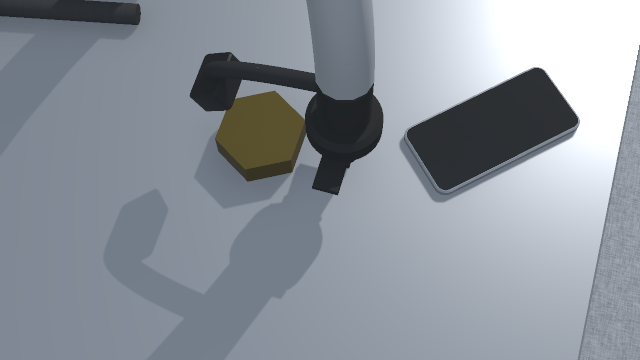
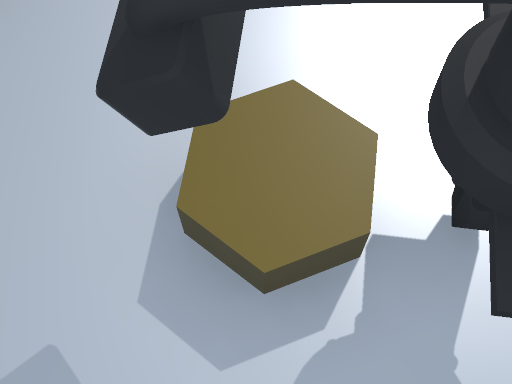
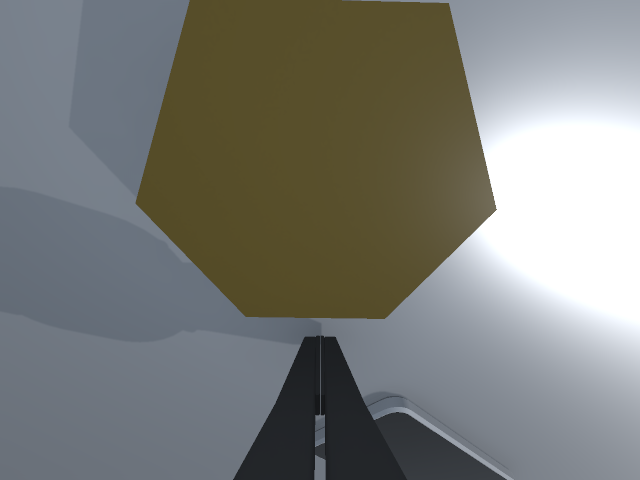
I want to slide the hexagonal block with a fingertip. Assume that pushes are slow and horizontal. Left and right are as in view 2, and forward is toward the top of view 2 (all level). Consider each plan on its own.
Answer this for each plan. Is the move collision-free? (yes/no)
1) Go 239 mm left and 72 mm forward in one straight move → no
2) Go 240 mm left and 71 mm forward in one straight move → no
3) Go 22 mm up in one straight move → yes
